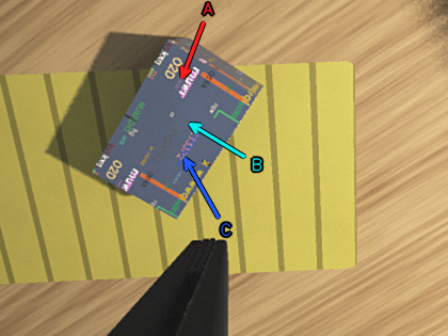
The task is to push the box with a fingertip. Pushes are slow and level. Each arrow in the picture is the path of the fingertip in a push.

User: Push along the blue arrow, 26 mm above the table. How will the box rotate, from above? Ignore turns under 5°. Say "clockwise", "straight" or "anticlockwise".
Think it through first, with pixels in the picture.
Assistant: The push goes from [218, 217] to [185, 159].
In the picture, it goes mostly up.
The center of mass is at [183, 126].
The push's line passes left of the center of mass.
Pushing up, left of the center of mass, turns it clockwise.
Answer: clockwise
